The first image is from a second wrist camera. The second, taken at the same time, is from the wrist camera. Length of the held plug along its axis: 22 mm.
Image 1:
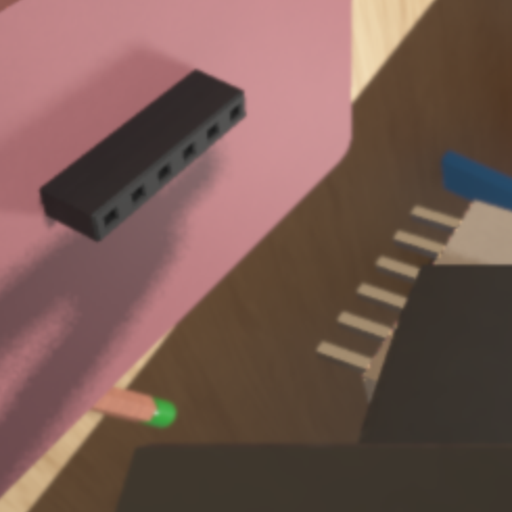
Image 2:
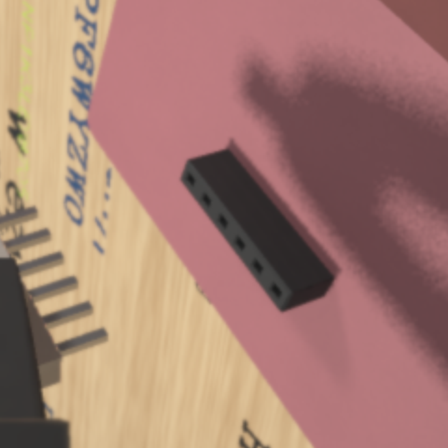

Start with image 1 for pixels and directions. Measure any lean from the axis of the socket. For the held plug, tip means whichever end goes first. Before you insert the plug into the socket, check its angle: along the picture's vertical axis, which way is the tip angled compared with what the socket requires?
Down

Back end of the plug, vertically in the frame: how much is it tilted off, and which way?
7°, up

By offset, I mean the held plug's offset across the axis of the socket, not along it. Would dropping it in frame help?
No

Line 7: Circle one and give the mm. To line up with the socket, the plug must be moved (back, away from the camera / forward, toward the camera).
Forward, toward the camera, 3.7 mm

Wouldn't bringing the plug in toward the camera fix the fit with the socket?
Yes

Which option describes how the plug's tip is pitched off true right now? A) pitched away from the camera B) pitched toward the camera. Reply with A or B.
A

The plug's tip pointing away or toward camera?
away

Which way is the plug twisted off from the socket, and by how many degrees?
Counterclockwise, 4°

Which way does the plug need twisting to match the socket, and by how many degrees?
Clockwise, 4°

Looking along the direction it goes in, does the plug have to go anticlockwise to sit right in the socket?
No
